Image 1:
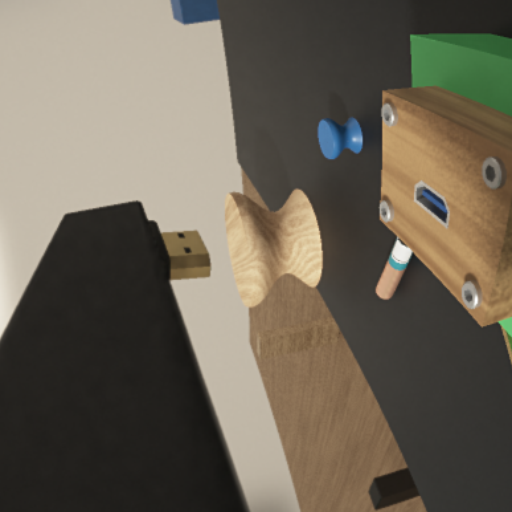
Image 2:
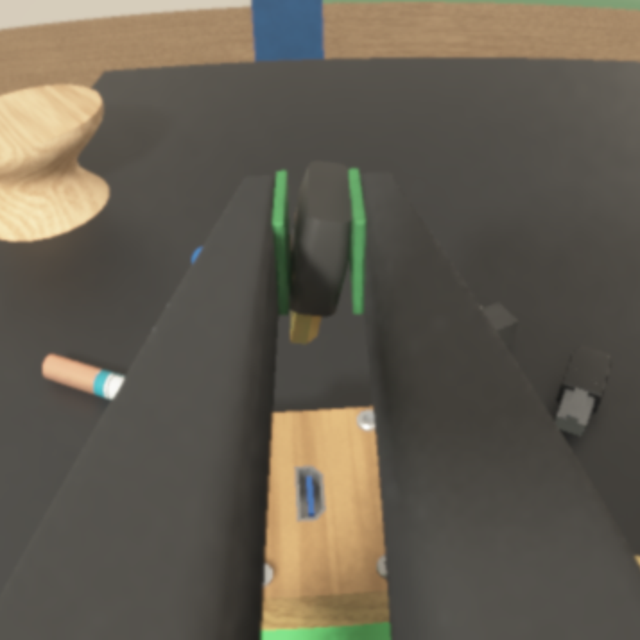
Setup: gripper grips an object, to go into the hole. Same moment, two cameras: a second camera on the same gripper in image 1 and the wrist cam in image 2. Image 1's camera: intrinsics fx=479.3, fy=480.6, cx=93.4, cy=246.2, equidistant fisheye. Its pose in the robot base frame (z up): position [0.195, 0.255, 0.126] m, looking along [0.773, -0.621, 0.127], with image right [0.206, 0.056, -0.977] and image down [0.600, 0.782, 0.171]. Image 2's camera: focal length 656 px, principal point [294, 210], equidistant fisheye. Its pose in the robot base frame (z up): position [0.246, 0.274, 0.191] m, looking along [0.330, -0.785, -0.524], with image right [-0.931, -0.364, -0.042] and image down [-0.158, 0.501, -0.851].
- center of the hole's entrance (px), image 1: [431, 201]
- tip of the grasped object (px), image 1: [202, 250]
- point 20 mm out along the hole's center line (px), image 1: [365, 213]
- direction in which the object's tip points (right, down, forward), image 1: [1.00, -0.07, 0.04]
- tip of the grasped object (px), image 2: [304, 315]
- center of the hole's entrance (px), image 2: [310, 492]
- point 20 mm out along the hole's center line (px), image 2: [307, 443]
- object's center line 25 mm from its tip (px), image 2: [327, 200]
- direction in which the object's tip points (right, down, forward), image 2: [-0.13, 0.79, 0.59]
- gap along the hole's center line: 61 mm
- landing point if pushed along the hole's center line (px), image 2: [312, 504]
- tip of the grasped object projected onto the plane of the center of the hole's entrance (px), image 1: [439, 206]

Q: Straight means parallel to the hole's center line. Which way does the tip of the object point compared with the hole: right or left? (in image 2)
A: Left

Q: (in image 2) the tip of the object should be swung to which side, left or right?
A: right

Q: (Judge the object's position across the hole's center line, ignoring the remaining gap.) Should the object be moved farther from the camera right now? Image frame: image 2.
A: Yes

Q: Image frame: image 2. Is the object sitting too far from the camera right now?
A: No

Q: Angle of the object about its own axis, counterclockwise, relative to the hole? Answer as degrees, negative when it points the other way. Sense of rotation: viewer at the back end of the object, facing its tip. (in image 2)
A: -3.2

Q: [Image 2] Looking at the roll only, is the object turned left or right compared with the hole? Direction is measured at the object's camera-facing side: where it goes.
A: left

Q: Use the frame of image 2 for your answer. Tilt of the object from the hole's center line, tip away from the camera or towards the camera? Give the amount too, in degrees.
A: away, 5.4 deg

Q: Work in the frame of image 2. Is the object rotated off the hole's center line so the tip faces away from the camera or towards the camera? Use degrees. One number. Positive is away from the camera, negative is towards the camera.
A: 5.4

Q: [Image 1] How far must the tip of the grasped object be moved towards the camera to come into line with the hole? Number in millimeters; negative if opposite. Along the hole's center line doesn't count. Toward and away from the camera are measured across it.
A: -3

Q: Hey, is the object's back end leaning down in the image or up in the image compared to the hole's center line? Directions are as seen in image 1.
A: up

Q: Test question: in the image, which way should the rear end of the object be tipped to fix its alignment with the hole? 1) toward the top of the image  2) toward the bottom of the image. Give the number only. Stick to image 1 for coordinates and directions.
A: 2
